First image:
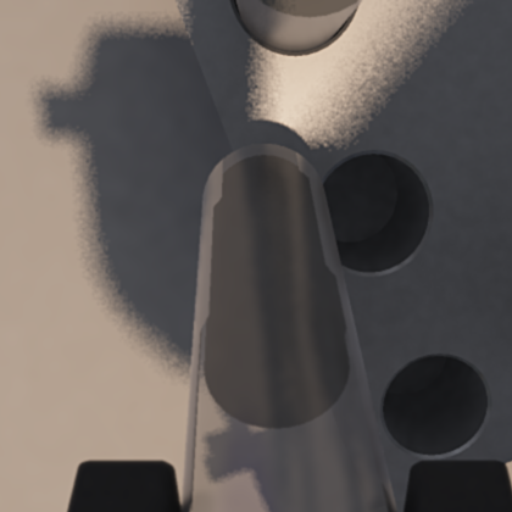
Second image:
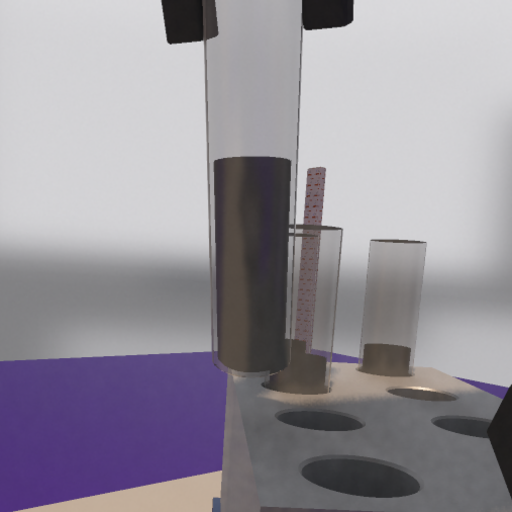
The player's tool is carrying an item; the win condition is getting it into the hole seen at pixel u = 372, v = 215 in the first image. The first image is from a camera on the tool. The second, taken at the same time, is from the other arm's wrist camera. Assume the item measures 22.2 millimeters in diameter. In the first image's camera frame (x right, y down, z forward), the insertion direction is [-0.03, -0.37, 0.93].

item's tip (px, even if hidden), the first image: [264, 203]
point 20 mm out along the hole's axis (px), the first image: [386, 228]
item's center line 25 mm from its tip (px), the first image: [269, 267]
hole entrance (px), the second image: [319, 418]
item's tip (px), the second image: [251, 361]
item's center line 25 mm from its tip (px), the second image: [251, 276]
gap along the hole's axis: 12.9 mm
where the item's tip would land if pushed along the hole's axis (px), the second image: [248, 406]
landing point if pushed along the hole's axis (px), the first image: [264, 196]
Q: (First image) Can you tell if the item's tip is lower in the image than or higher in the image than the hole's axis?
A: higher
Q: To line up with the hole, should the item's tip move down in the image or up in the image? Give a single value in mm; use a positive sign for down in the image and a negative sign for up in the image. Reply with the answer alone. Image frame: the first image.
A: 3.6
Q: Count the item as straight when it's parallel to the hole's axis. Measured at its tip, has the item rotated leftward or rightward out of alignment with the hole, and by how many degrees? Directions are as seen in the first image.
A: Leftward, 1.7°
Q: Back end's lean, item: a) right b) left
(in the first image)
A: a
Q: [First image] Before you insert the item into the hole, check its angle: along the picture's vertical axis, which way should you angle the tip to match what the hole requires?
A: Down
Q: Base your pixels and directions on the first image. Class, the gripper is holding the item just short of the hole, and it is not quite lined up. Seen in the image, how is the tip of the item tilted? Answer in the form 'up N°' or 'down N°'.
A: up 17.2°
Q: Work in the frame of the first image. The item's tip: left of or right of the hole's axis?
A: left
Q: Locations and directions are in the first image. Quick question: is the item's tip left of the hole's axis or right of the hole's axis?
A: left
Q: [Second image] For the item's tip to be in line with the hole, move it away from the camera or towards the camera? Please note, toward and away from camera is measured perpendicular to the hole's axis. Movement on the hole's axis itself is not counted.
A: towards
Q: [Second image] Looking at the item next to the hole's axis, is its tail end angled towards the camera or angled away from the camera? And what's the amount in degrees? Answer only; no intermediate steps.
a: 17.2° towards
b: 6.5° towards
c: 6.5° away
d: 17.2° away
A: a
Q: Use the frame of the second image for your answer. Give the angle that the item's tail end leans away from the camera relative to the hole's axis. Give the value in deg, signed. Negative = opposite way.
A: -17.2
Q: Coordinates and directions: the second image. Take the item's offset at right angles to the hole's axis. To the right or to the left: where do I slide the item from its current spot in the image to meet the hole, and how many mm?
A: To the right, 20.0 mm
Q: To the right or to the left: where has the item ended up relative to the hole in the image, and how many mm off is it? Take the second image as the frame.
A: To the left, 20.0 mm
